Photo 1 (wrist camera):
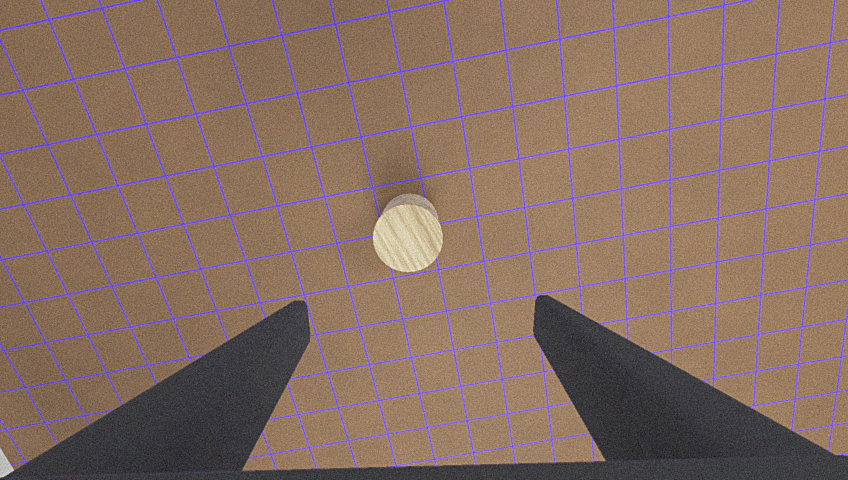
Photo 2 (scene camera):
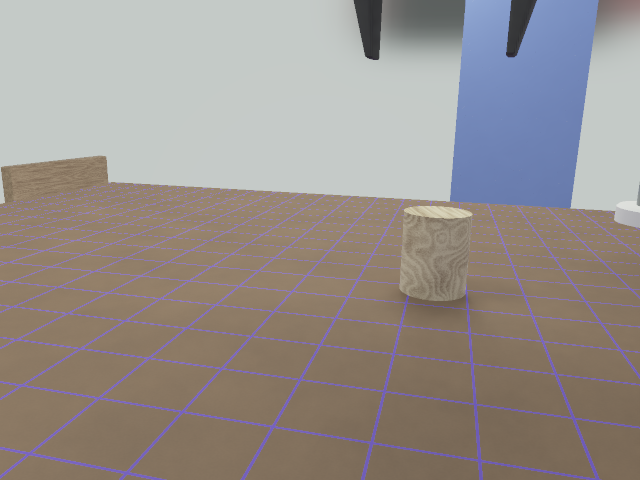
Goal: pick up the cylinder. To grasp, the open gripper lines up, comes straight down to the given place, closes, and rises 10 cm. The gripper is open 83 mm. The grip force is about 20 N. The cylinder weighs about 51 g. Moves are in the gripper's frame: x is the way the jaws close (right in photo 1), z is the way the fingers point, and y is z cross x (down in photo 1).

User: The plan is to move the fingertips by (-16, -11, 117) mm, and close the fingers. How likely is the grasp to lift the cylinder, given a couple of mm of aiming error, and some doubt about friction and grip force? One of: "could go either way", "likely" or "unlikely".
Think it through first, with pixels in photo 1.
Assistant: Open fingertips: (336, 224) and (457, 222)
Their height above the table: 35 mm
Way in: clear.
The fingers overlap it by 19 mm from their tips.
Width at the pads: 43 mm
Once gripped, the pads press on it head-on.
Weight: about 51 g
Center of mass: (409, 229), 6 mm horizontally from the middle of where it's gripped
The pads can hold that.
Answer: likely
